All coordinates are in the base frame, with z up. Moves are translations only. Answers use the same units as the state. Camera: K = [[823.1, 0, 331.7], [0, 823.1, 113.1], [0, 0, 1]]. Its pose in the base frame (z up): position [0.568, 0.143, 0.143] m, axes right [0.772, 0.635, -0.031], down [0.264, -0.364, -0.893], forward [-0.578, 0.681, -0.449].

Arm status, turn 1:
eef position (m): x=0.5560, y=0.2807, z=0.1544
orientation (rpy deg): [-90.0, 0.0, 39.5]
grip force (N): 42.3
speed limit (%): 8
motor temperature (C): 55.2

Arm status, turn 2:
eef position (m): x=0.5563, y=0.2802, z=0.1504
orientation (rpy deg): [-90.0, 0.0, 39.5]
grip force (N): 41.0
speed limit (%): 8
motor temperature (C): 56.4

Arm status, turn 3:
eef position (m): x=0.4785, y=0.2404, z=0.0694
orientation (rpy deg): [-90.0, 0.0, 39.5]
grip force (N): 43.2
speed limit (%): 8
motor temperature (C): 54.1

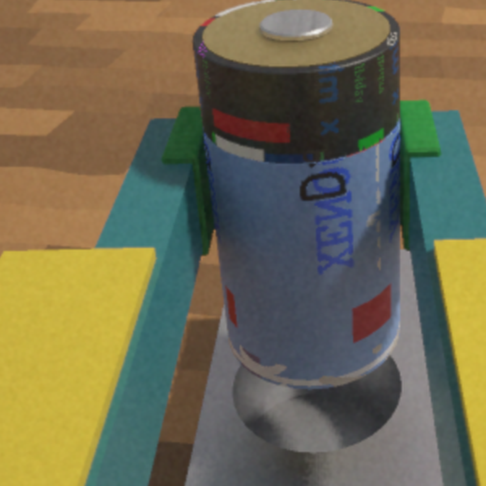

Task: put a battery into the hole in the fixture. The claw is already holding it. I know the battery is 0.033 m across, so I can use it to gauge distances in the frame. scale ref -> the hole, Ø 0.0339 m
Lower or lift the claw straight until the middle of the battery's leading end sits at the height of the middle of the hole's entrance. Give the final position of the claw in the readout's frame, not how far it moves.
x=0.4785, y=0.2404, z=0.0547
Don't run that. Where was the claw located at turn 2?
x=0.5563, y=0.2802, z=0.1504
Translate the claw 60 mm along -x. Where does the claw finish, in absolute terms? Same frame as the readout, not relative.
x=0.4185, y=0.2404, z=0.0694
